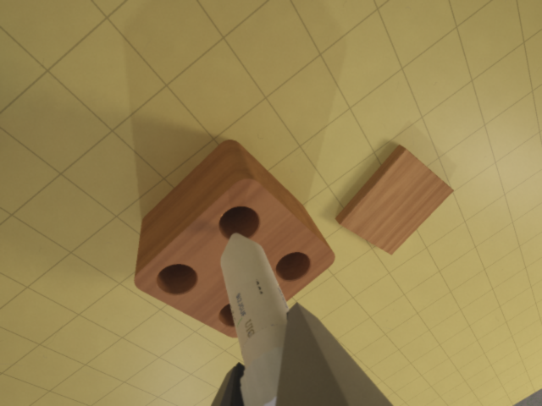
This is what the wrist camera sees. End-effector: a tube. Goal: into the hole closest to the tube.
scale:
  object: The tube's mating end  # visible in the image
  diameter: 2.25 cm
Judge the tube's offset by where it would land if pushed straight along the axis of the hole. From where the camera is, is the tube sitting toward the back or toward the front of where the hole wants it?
back
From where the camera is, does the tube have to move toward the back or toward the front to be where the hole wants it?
front
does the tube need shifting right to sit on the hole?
yes
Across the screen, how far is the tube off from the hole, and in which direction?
4.0 mm to the left
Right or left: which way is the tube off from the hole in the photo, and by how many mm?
Left, 4.0 mm
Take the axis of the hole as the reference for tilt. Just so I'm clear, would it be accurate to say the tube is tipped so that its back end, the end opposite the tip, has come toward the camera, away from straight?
Yes
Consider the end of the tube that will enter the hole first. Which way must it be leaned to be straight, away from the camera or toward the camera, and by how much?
Toward the camera, 2°
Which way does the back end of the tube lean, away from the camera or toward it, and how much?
Toward the camera, 2 degrees.
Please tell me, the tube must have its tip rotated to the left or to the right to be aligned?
To the right.
